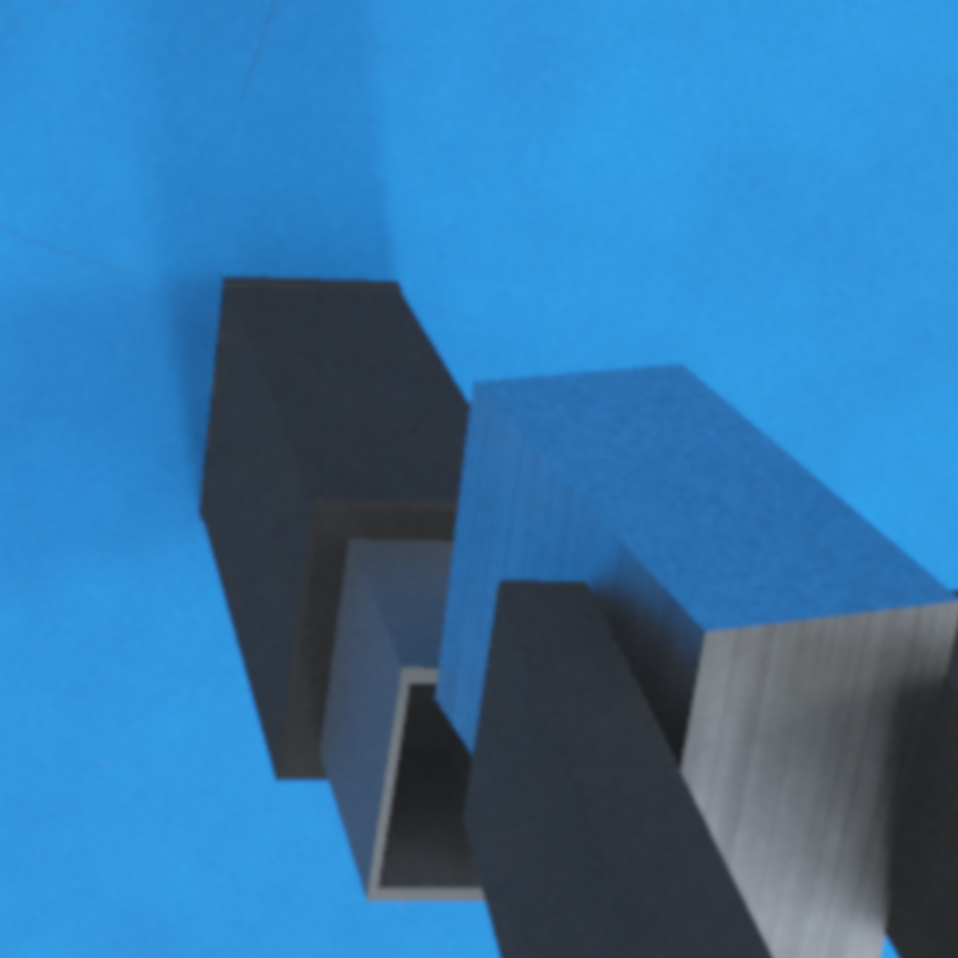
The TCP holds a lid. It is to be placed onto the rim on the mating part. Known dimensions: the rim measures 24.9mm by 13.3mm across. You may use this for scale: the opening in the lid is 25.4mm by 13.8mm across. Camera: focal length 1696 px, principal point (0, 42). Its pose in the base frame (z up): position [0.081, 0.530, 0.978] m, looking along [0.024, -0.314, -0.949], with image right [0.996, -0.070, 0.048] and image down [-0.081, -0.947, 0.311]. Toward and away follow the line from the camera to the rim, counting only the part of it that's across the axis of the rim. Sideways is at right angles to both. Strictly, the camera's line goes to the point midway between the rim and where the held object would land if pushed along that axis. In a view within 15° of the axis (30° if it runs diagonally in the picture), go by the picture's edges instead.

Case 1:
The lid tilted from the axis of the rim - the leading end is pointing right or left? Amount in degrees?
8° left
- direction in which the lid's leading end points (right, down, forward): [-0.20, -0.31, 0.93]
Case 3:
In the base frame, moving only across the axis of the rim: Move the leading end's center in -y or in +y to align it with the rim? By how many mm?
26 mm -y
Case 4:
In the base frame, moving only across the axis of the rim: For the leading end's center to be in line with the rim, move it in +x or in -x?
-x
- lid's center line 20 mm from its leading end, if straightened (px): (655, 698)
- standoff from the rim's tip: 1 mm
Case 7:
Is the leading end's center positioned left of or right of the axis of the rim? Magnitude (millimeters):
17 mm right
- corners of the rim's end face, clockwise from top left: (402, 667), (555, 670), (512, 902), (366, 901)
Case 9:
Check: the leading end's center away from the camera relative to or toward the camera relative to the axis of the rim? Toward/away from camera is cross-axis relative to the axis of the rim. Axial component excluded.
toward
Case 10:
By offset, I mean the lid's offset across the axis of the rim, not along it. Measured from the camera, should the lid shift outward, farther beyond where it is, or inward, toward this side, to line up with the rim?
Outward
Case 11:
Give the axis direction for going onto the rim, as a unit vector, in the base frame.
[0.00, 0.00, -1.00]
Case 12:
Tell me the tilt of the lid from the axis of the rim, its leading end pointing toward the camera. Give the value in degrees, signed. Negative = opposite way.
4
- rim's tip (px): (459, 788)
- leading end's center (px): (554, 531)
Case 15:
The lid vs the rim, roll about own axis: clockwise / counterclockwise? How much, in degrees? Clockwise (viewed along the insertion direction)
2° counterclockwise
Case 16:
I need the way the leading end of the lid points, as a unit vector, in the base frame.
[-0.15, 0.01, -0.99]
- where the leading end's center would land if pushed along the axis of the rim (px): (547, 521)
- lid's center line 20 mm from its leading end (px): (696, 694)
